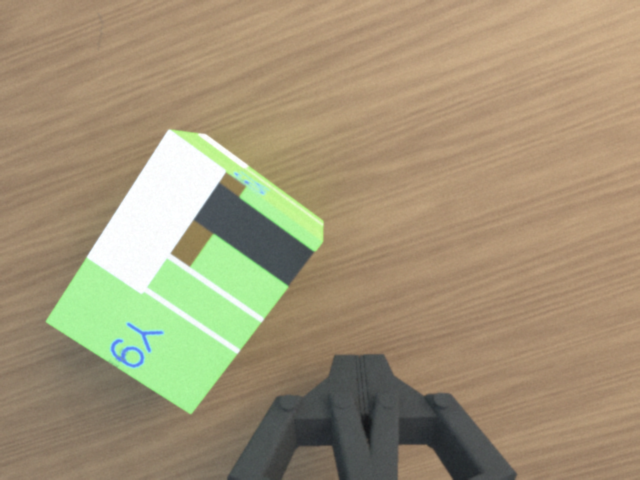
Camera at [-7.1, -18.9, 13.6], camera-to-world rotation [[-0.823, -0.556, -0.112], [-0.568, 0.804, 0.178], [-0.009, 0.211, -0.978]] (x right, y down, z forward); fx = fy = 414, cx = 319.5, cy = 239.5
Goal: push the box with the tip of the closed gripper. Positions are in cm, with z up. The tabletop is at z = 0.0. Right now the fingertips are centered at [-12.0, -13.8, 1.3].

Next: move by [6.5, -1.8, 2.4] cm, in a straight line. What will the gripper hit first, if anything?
The box

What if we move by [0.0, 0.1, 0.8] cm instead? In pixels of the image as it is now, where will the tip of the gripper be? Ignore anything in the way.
[358, 384]
